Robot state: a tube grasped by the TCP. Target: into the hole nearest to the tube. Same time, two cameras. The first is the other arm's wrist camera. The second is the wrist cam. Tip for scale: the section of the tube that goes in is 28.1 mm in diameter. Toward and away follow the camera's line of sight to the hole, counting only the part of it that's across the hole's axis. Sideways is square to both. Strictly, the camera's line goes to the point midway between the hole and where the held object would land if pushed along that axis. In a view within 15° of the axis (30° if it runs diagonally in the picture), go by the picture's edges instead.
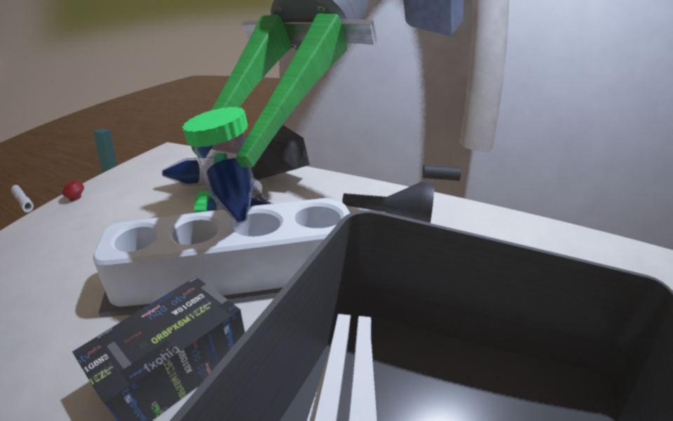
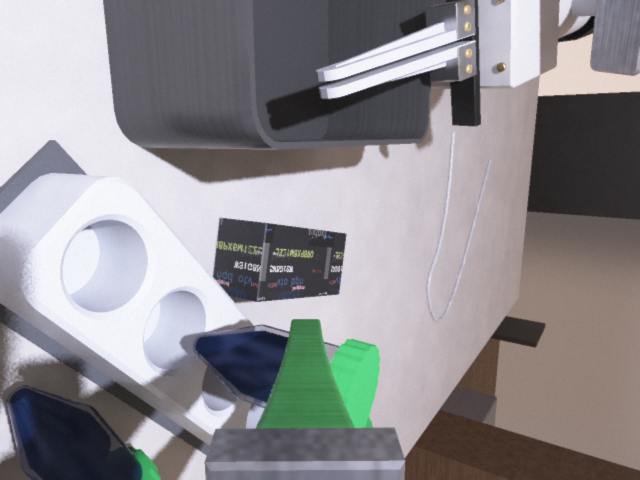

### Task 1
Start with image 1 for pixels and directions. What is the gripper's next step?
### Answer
Swing the tube's back end 9 deg right and 3 deg away from the camera, pivoting on its leading end. Shift the tube 9.3 mm right. Then guide it straight in.
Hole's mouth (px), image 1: (256, 221)
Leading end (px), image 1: (241, 220)
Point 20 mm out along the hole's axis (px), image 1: (253, 193)
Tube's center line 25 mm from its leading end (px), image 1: (231, 186)
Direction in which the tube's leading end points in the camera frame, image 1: [0.11, 0.82, 0.56]
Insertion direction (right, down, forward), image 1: [-0.02, 0.87, 0.50]
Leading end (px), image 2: (198, 343)
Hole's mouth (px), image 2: (180, 330)
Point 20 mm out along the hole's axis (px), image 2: (219, 342)
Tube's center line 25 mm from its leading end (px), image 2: (253, 361)
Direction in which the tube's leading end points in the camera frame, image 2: [-0.90, -0.18, 0.40]
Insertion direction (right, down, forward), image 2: [-0.84, -0.12, 0.53]
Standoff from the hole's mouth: 2.5 mm
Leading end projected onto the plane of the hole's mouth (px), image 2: (194, 342)
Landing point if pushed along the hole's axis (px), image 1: (242, 223)
